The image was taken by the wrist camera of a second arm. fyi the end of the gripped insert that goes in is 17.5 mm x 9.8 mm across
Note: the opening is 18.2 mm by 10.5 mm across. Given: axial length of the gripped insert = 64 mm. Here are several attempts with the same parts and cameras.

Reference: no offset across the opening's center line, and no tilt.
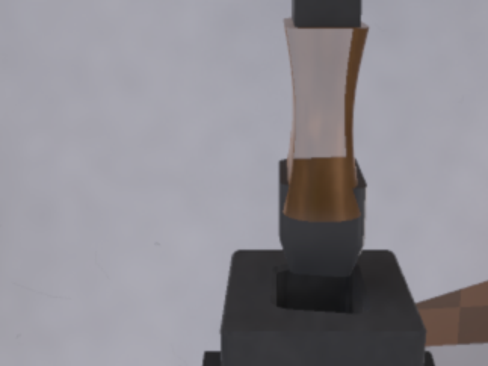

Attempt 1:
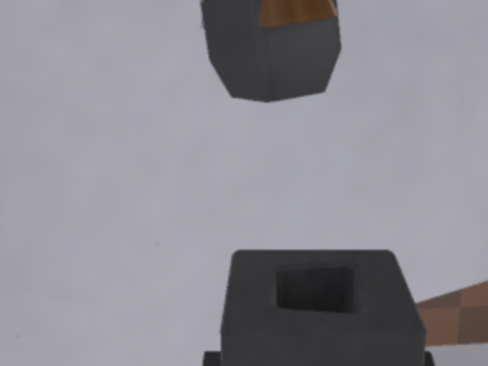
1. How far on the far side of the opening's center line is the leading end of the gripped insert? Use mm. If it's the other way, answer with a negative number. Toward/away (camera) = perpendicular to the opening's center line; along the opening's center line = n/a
2
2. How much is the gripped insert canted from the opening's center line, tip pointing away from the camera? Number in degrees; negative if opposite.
1
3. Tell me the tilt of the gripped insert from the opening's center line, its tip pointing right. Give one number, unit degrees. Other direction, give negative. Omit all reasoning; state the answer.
8
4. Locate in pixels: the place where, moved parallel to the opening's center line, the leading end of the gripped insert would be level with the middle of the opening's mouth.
(274,279)
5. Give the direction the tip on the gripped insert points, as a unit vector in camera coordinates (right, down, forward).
[0.13, 0.90, 0.40]

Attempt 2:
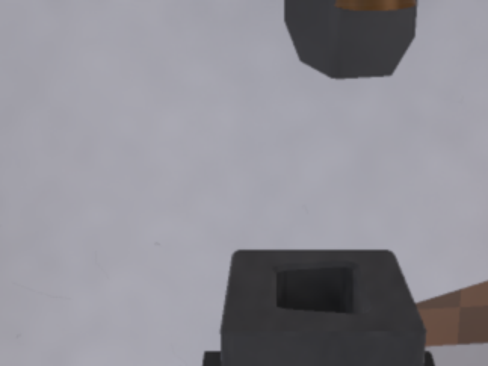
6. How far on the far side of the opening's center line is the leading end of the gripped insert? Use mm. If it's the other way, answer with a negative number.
4
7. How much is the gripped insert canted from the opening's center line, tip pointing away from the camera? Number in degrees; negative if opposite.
8
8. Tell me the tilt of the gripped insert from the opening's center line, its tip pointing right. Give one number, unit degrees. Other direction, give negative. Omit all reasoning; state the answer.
0
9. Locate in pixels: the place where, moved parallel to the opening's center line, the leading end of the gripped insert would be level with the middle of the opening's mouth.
(336,276)
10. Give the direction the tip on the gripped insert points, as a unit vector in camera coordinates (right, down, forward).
[0.01, 0.85, 0.52]

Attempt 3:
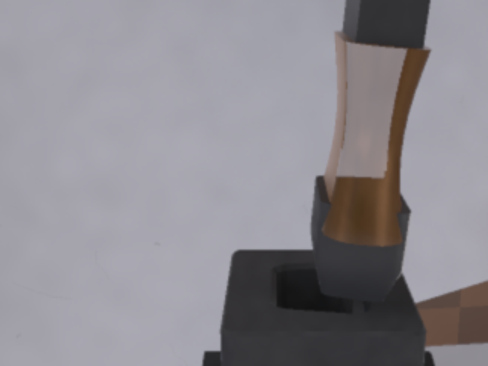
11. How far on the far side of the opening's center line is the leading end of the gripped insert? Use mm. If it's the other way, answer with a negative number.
-4
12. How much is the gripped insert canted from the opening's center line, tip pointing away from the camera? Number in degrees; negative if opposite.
-1
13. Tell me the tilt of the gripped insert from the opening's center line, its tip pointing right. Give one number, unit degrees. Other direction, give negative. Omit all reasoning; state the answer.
-5
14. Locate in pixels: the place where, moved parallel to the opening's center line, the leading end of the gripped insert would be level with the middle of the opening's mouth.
(348,296)
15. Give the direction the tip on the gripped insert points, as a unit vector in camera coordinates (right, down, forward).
[-0.09, 0.92, 0.39]

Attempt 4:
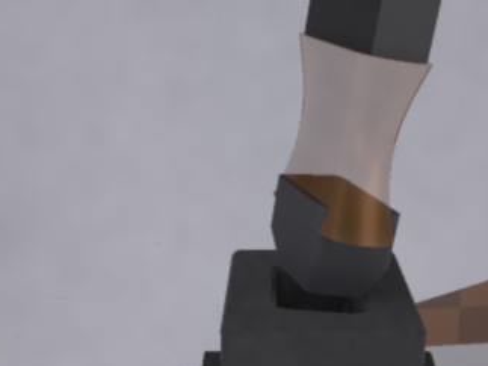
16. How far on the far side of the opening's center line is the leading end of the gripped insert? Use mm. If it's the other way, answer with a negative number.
0
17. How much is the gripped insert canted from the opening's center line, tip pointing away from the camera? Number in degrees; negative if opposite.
-1
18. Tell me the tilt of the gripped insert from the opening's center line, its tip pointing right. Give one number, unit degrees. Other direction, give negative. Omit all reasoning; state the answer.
-9
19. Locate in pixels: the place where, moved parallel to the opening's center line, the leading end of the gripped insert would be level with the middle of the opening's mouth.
(317,285)
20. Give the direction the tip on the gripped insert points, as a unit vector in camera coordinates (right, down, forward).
[-0.16, 0.90, 0.39]

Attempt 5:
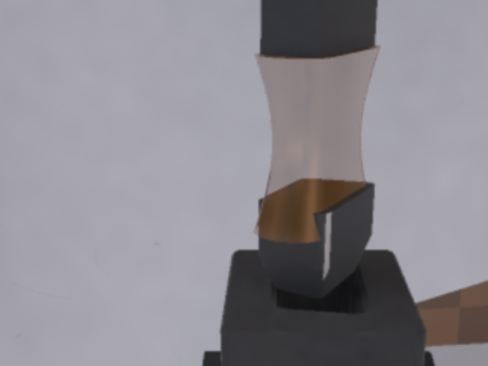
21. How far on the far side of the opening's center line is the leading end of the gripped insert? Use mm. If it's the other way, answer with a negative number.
2
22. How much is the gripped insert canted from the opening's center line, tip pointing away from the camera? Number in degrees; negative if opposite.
0
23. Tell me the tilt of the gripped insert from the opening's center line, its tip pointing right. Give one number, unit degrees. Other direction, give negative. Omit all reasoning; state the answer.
-1
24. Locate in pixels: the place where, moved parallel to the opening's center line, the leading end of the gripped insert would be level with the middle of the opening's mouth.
(313,280)
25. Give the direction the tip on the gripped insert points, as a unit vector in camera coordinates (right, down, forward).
[-0.01, 0.92, 0.40]
